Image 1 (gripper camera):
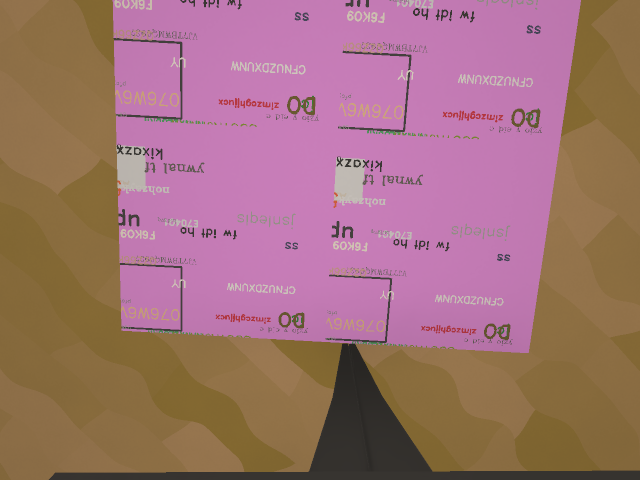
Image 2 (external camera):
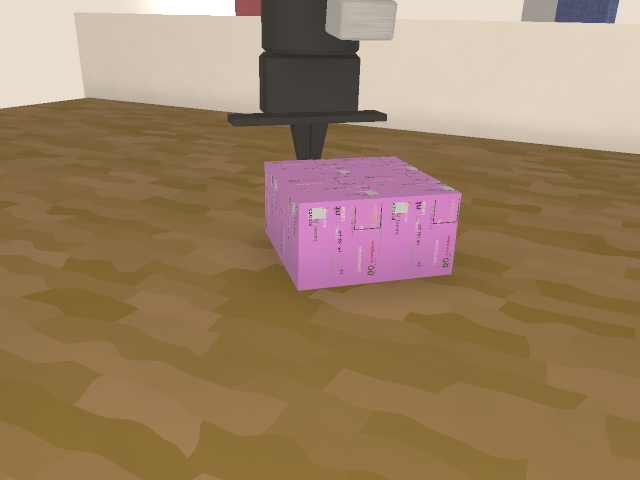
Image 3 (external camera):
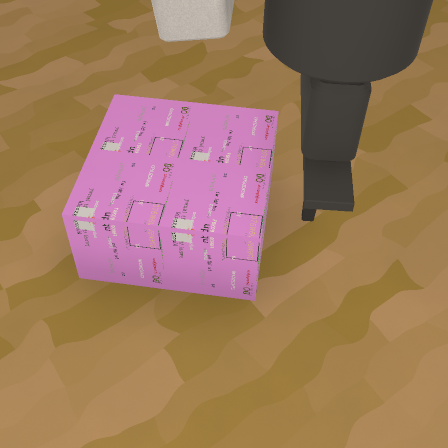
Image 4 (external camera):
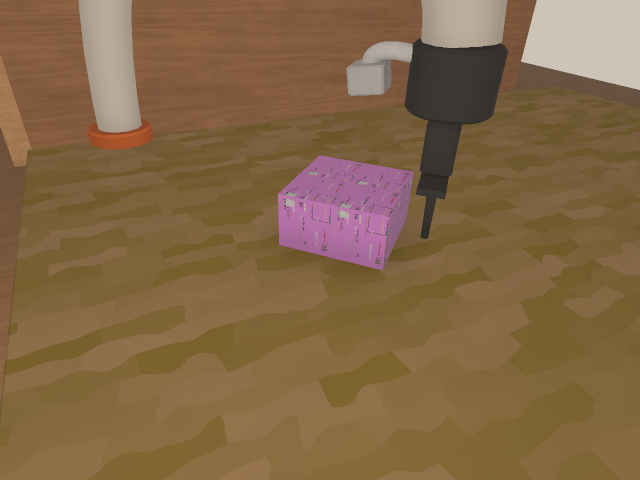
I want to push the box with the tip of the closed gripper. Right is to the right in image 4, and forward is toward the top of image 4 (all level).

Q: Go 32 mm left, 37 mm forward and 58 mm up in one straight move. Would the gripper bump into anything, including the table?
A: Yes.
